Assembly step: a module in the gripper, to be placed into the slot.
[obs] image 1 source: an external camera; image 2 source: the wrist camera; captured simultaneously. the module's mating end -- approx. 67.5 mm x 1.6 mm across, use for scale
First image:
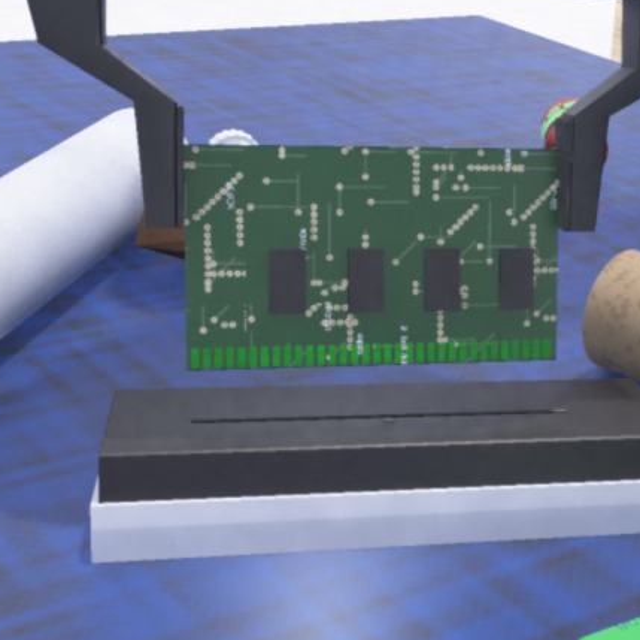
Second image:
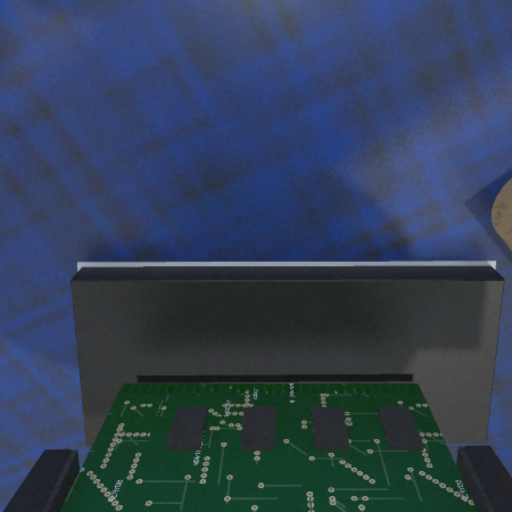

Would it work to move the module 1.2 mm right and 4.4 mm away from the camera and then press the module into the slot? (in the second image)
Not yet. Swing the module's tail end 3° away from the camera, pivoting on its leading end. Then make that move, and slide it straight in.
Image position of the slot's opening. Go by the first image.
x=386, y=416
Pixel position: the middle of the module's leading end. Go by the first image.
x=377, y=364
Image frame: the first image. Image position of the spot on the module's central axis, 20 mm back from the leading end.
x=377, y=257
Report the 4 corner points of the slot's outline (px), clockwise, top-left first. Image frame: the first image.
x=197, y=420, x=560, y=409, x=563, y=412, x=197, y=422
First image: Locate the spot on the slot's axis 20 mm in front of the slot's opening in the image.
x=388, y=308
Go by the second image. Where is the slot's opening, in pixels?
x=275, y=379
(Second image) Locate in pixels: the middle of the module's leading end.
x=270, y=386
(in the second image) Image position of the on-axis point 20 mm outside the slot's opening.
x=276, y=438
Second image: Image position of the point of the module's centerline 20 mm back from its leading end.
x=269, y=447
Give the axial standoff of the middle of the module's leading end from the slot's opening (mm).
8.7
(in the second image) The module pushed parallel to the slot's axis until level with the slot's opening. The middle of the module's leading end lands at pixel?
x=270, y=363
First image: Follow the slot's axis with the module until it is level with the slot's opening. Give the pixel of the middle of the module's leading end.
x=376, y=410
